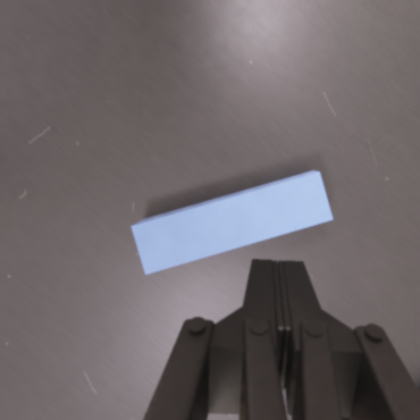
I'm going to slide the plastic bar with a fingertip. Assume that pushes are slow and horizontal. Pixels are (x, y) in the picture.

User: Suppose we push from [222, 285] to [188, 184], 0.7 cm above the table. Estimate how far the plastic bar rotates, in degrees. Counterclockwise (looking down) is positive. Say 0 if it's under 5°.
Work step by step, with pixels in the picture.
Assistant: In the picture, it goes mostly up.
The center of mass is at [234, 219].
The push's line passes left of the center of mass.
Pushing up, left of the center of mass, turns it clockwise.
Answer: -45
